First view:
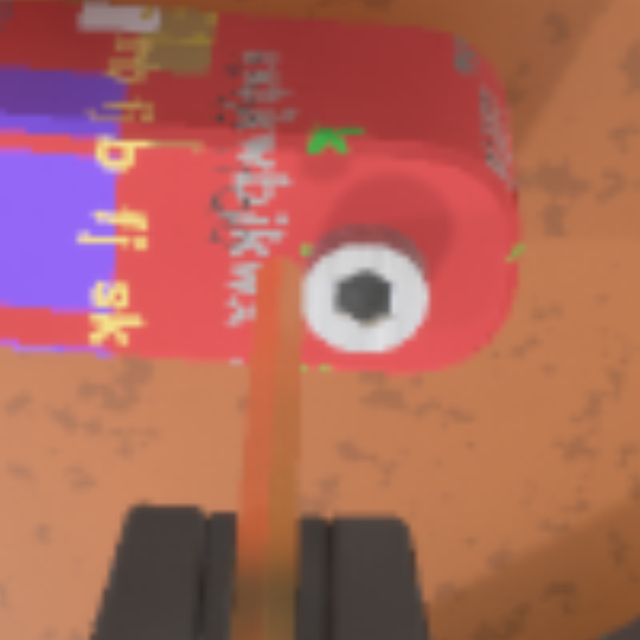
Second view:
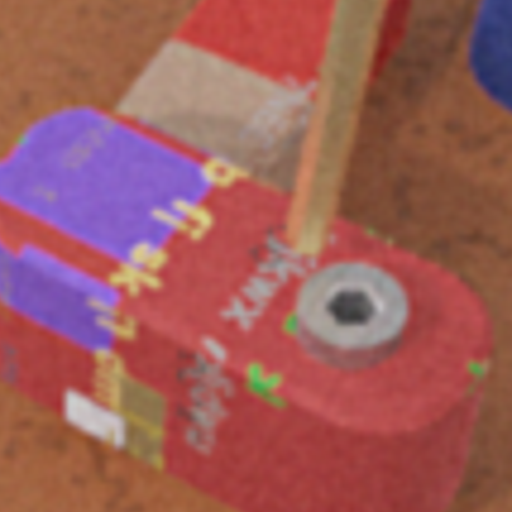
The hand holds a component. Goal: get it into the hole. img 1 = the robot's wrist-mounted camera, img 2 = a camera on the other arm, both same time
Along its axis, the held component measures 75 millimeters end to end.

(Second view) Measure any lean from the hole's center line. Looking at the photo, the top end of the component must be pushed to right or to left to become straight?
left
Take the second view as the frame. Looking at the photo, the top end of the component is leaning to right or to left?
right
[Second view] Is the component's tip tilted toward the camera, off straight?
Yes.
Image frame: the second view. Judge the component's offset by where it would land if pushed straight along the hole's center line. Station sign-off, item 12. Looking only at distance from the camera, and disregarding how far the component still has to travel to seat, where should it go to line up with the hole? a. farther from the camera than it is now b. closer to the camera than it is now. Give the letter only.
b
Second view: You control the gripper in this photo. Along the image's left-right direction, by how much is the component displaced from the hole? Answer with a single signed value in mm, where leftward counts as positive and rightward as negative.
+5.8 mm
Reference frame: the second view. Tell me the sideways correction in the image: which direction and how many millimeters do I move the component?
Right, 5.8 mm
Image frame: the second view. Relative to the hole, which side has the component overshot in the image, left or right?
Left
